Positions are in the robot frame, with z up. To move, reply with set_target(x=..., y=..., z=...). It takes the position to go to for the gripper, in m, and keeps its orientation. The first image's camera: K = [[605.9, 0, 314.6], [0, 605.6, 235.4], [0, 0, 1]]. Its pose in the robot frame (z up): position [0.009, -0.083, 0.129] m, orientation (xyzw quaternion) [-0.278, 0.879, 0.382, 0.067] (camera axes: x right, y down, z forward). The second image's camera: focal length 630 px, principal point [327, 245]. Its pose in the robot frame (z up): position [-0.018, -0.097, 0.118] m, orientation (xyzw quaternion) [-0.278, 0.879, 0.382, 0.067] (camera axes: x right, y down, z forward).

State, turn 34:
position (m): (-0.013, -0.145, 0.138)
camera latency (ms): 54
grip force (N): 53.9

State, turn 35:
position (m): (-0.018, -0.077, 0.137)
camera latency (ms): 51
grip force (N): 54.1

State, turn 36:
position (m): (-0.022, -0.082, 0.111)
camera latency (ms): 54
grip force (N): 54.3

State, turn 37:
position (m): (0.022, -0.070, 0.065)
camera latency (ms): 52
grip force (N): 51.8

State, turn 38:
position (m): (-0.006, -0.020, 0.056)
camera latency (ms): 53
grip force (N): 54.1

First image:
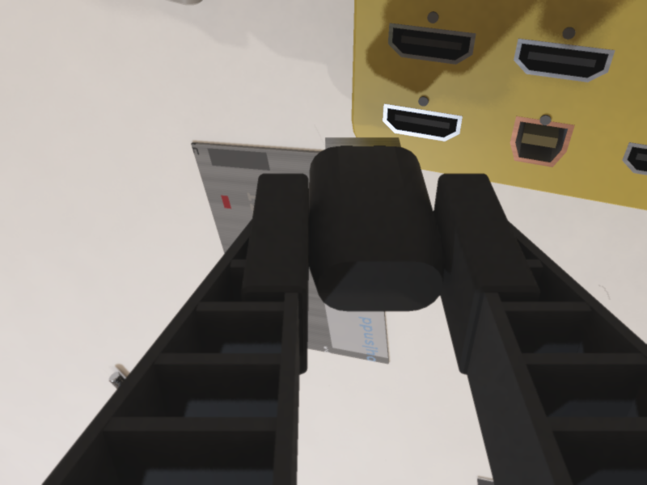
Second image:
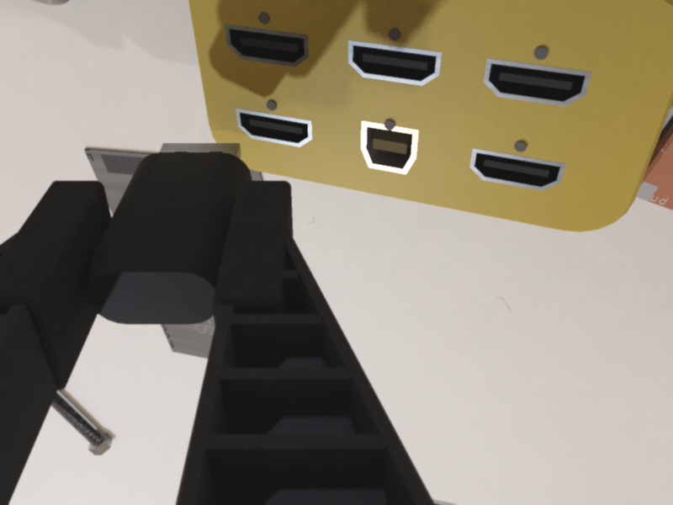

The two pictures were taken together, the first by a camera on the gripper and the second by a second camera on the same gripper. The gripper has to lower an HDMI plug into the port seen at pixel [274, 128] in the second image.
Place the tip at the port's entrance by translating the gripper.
set_target(x=-0.014, y=-0.024, z=0.044)

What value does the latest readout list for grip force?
54.1 N

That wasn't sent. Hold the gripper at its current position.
set_target(x=-0.006, y=-0.020, z=0.056)

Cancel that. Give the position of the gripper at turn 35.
(-0.018, -0.077, 0.137)
